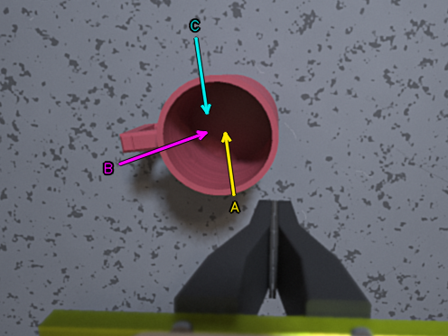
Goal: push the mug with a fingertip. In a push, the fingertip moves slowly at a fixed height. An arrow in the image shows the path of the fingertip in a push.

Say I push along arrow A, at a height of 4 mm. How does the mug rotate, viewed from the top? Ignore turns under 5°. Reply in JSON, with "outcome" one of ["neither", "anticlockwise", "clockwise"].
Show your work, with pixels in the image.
The push goes from (233, 194) to (225, 133).
In the image, it goes mostly up.
The center of mass is at (219, 126). Projected to the push's height, it's at (225, 121).
The push's line passes through the center of mass.
Pushing up, through the center of mass, slides it with almost no turn.
Answer: {"outcome": "neither"}
